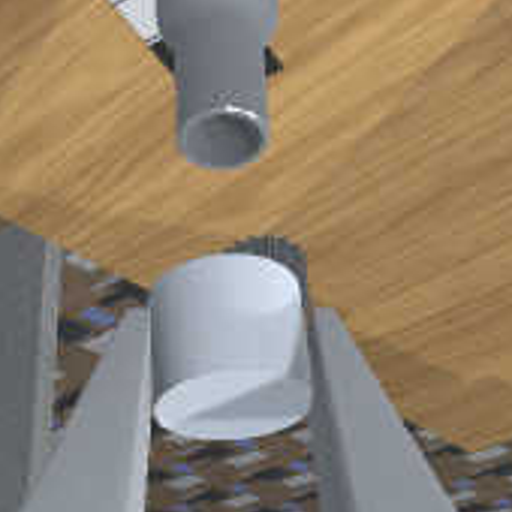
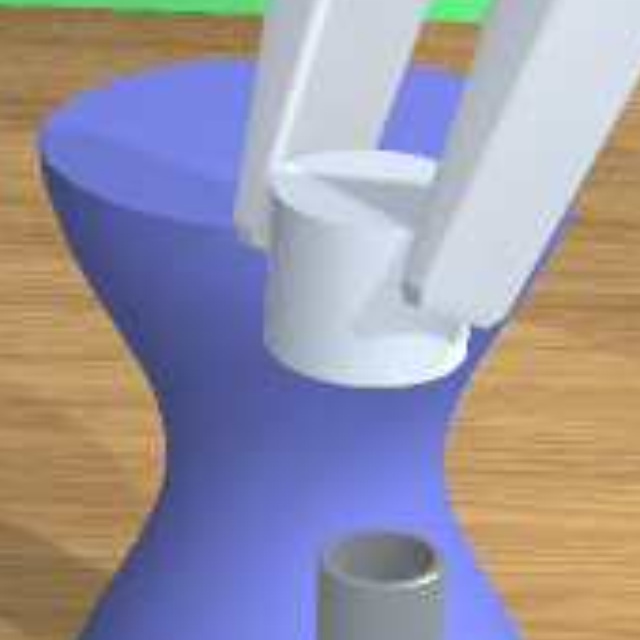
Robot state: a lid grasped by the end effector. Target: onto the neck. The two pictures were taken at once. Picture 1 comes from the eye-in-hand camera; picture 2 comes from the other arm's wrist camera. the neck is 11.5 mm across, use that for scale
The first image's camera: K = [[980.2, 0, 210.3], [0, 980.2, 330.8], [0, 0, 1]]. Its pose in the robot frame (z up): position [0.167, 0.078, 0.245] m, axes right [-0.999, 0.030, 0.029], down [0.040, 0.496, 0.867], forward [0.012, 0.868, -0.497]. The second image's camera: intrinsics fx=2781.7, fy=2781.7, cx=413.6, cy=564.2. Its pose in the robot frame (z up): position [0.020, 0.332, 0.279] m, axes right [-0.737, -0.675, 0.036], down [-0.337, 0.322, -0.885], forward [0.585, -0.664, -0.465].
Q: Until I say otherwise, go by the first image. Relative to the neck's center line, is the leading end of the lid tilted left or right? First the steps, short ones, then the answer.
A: Leading end at (223, 294)
10 mm back along its center line: (231, 372)
If it were straight, that would be at (226, 373)
The difference has a component of 4.5 px right
At about 9.23 px/mm, that's 4.5 / 9.23 = 0.5 mm
Its rear end leans asin(0.5 / 10) = 3° that way, so its leading end points left
Answer: left

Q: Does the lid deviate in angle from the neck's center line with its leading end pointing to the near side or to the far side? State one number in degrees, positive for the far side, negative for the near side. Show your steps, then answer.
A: If it were straight, the lid would be seen about 58° from end-on
It's seen about 58° from end-on
Its rear end leans 58 - 58 = 0°
Answer: 0

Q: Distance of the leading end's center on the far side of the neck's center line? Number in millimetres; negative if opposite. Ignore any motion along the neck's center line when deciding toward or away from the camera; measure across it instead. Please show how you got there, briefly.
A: The first image: leading end at (223, 294), neck at (223, 141)
The second image: leading end at (365, 345), neck at (382, 556)
Let g be the gap along the axis, d the offset away from the first image's camera, and s the offset to the right in the first image
s ≈ -0.8 mm
In the first image it looks 17.1 mm out along the axis: 0.76 g + 0.65 d = 17.1
In the second image it looks 17.7 mm out along the axis: 0.89 g - 0.34 d - 0.31 s = 17.7
Solving: g = 20.5 mm, d = 2.3 mm
Answer: 2.3

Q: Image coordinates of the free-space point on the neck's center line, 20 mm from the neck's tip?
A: (229, 279)

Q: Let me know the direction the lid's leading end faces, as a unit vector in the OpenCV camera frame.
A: [-0.08, -0.86, 0.50]

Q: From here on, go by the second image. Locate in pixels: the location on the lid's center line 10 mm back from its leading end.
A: (373, 235)

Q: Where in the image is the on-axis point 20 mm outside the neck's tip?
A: (389, 347)

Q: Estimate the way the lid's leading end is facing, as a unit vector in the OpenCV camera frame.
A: [-0.07, 0.87, 0.49]

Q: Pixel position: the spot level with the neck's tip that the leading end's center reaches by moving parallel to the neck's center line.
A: (358, 561)

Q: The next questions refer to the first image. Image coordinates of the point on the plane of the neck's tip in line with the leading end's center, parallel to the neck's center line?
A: (217, 153)
